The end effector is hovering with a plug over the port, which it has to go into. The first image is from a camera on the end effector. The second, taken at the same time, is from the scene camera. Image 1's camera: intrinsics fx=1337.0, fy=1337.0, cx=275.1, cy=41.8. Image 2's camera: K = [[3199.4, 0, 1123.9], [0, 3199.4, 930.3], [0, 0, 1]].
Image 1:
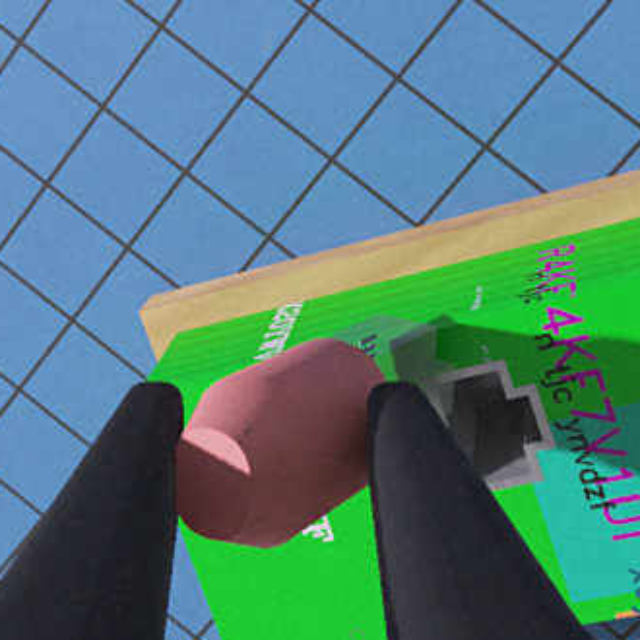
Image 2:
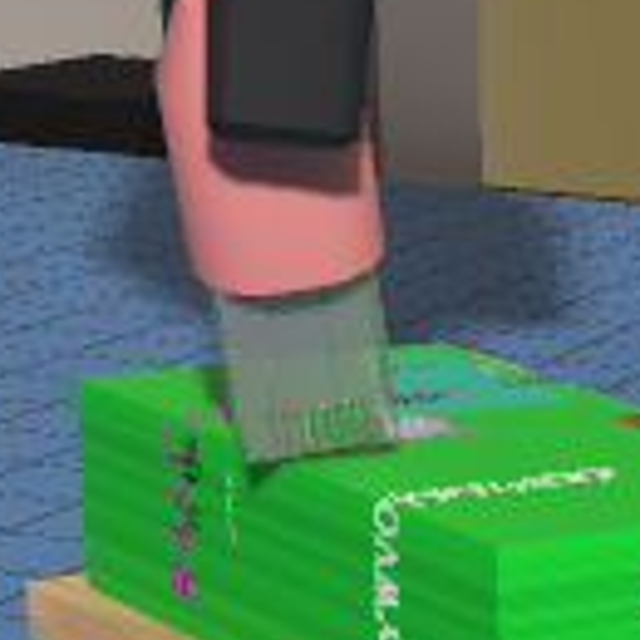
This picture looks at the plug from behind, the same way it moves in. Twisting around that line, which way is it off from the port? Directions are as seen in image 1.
Clockwise.
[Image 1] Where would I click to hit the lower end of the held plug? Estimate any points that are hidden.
[404, 375]
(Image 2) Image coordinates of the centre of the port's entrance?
[378, 430]
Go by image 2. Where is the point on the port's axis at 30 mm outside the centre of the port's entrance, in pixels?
[368, 44]
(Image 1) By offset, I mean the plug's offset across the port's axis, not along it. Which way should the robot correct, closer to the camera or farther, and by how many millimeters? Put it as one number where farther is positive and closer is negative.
+5 mm
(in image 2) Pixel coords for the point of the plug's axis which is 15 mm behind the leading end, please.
[288, 257]
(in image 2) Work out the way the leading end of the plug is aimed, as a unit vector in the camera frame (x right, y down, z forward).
[-0.03, 0.74, 0.67]
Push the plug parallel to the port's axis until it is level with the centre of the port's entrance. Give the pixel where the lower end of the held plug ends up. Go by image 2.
[317, 455]
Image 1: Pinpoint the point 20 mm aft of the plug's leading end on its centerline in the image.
[309, 428]
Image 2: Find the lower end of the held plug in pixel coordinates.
[316, 429]
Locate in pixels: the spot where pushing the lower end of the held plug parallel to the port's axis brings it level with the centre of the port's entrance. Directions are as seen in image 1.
[406, 366]
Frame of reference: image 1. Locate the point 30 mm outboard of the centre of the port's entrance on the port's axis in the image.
[462, 607]
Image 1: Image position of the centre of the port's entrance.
[483, 429]
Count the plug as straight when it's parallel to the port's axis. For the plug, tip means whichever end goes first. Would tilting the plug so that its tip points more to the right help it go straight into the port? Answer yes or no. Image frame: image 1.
no
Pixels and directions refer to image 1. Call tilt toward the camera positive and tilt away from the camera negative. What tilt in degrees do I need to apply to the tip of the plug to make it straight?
+7°
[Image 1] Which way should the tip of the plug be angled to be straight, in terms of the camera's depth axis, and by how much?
Toward the camera, 7°
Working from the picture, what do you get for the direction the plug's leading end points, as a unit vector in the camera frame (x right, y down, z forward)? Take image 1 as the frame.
[0.51, -0.02, 0.86]
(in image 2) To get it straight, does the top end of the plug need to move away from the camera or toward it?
Away
